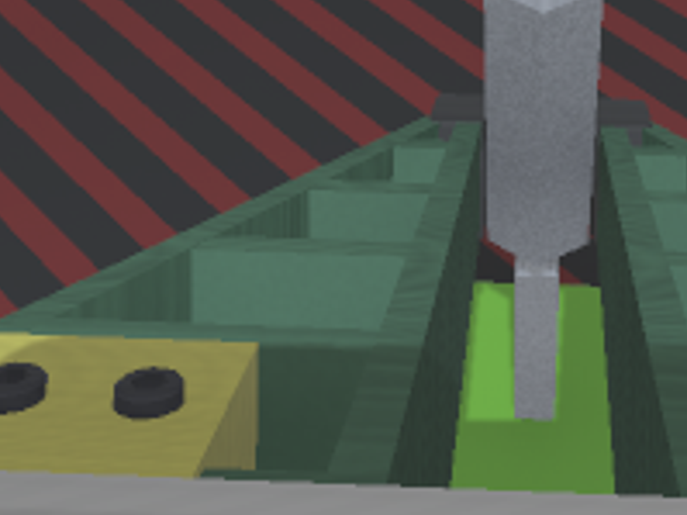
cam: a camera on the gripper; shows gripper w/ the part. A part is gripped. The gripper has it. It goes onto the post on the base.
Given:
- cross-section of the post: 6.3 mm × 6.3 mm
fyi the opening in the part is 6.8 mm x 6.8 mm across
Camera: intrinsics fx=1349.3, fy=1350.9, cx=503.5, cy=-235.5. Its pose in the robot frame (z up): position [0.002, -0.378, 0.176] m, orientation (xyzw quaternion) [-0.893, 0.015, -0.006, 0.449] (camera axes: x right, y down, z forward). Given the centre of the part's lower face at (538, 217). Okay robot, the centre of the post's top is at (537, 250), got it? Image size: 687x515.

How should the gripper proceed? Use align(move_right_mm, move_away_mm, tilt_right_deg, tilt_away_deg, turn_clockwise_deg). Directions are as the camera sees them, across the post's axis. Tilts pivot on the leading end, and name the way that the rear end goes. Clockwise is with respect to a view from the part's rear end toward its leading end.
align(0.0, 0.0, 0, 0, 0)
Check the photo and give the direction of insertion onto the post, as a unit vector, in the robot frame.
[0.00, 0.00, -1.00]
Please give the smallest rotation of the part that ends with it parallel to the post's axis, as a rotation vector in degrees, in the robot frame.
[0, 0, 0]
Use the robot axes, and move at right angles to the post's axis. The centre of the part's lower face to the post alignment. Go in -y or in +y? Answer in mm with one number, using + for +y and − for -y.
0.0
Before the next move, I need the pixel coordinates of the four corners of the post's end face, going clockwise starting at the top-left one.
(520, 234), (556, 235), (555, 267), (519, 266)
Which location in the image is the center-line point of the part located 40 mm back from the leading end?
(542, 17)
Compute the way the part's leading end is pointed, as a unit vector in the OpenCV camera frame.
[0.00, 0.80, 0.60]
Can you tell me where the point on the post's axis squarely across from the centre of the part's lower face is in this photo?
(538, 217)
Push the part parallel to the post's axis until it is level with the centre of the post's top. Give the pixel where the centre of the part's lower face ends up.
(537, 250)
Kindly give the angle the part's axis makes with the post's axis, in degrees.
0 degrees
